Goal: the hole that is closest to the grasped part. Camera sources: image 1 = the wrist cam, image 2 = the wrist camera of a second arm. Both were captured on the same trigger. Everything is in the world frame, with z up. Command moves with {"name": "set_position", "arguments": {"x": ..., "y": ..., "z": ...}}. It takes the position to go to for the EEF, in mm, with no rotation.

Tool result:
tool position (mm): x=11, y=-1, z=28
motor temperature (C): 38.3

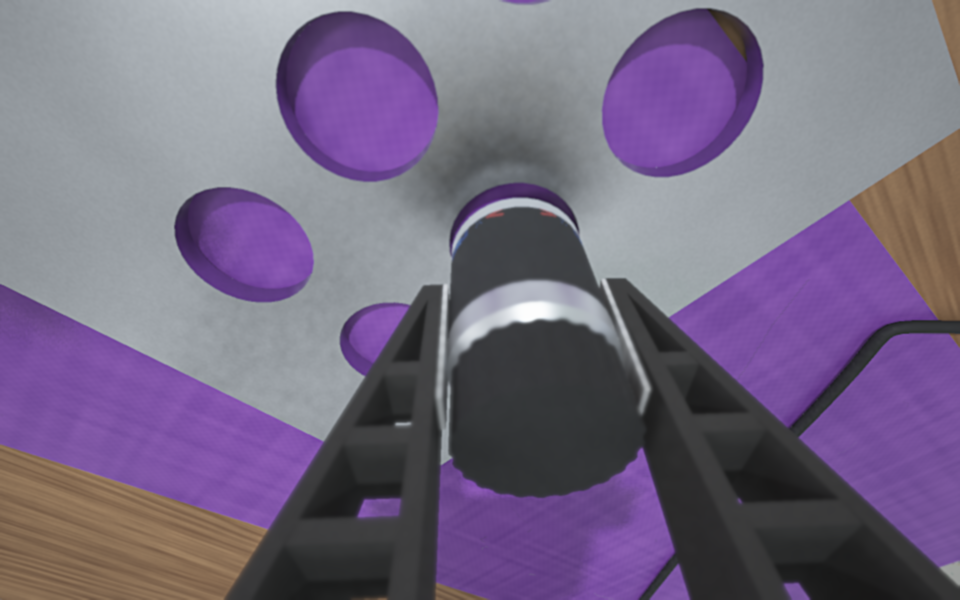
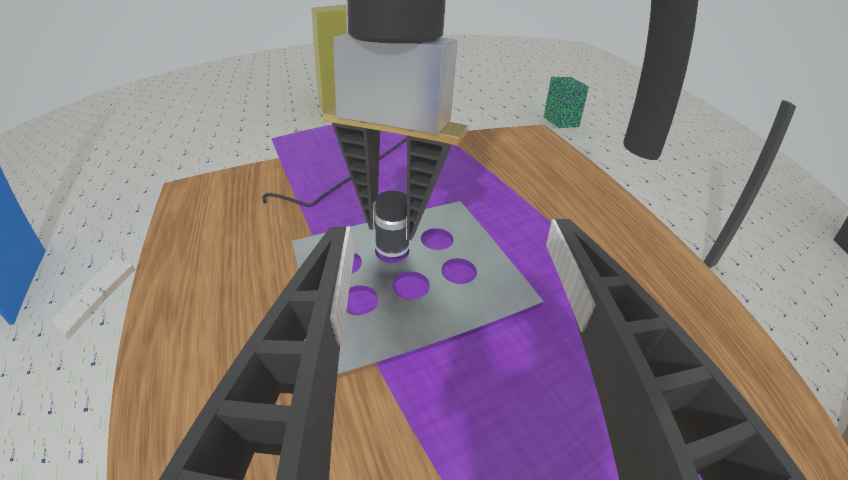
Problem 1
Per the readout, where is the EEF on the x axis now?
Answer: 11 mm

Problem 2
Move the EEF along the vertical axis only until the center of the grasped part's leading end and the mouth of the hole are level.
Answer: {"name": "set_position", "arguments": {"x": 11, "y": -1, "z": 25}}
